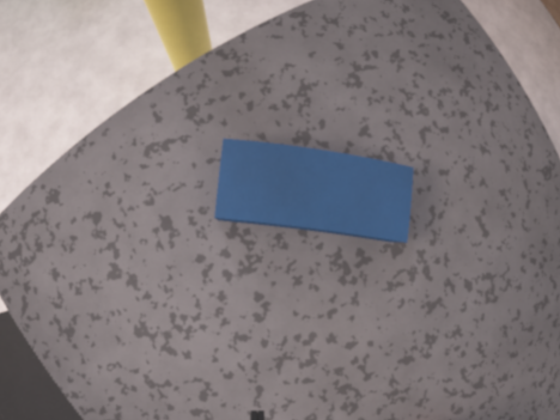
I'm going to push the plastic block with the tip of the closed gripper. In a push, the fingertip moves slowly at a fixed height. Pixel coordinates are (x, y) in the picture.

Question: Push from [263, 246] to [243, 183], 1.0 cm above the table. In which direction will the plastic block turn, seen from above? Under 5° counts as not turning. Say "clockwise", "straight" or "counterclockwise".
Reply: clockwise

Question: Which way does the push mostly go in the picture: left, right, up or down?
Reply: up
